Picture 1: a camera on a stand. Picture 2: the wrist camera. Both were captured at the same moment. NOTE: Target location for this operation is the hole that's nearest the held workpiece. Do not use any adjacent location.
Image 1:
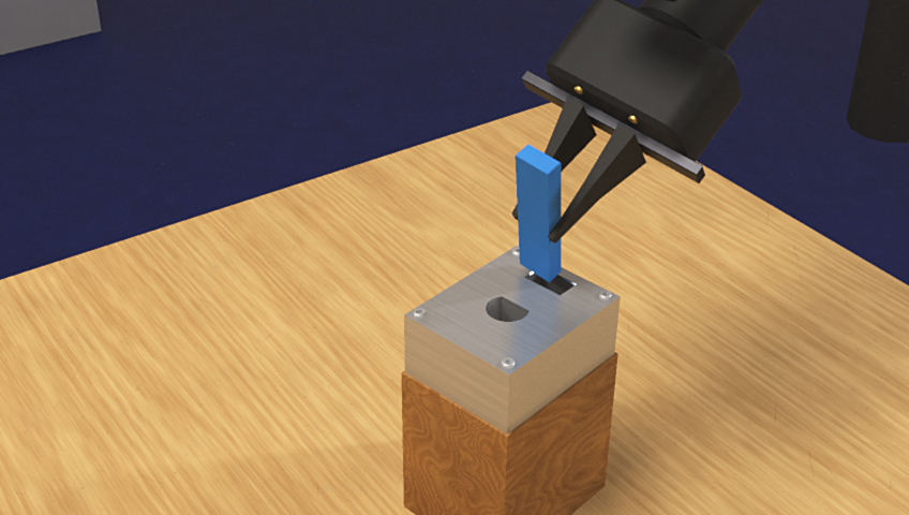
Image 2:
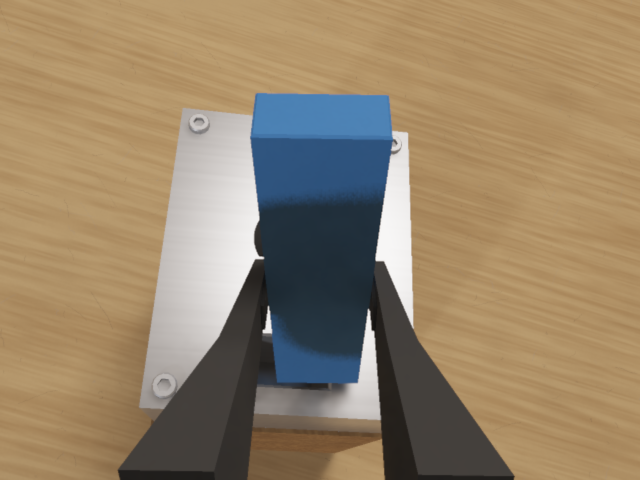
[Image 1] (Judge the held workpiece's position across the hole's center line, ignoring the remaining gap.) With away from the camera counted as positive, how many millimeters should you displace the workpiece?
-6 mm

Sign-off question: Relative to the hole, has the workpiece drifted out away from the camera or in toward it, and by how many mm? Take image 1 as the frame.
Out away from the camera, 6 mm

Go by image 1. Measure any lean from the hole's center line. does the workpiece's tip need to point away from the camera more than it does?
no

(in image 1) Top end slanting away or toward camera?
toward

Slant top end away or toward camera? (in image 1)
away

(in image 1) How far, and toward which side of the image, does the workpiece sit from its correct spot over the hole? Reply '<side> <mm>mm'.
left 6mm

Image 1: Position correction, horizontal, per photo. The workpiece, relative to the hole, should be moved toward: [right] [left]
Right

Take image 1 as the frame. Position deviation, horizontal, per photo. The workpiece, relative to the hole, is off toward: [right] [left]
Left

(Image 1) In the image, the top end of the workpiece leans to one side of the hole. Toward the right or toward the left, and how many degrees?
Toward the left, 3°
